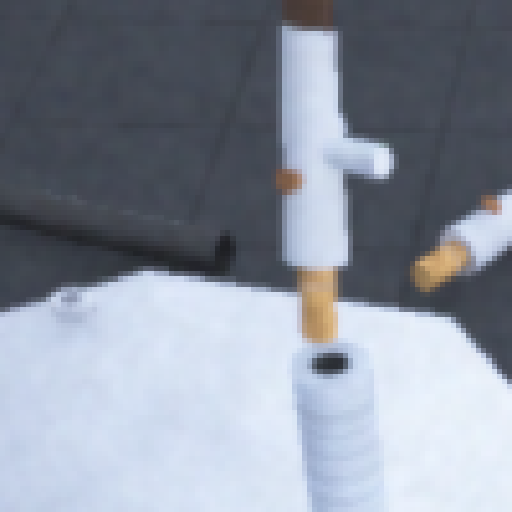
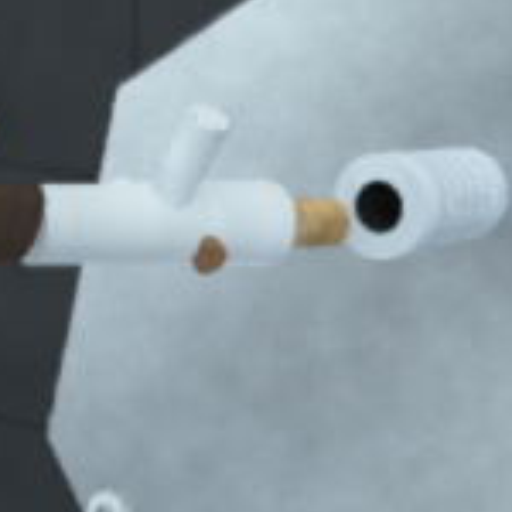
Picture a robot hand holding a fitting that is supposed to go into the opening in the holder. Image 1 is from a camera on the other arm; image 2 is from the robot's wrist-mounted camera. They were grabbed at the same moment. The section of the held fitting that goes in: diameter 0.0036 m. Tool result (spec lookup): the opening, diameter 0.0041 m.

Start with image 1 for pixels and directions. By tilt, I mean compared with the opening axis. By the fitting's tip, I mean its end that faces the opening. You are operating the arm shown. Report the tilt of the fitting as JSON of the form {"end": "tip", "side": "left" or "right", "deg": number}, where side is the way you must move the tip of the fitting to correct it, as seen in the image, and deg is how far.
{"end": "tip", "side": "right", "deg": 6}

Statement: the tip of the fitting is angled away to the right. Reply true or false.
false

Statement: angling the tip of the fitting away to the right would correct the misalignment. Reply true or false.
true

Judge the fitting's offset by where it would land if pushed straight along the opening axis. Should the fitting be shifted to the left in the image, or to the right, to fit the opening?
It should be shifted to the right.

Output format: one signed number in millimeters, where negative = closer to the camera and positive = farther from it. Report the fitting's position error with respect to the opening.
3.7

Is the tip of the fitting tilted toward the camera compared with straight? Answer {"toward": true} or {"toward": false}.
{"toward": true}
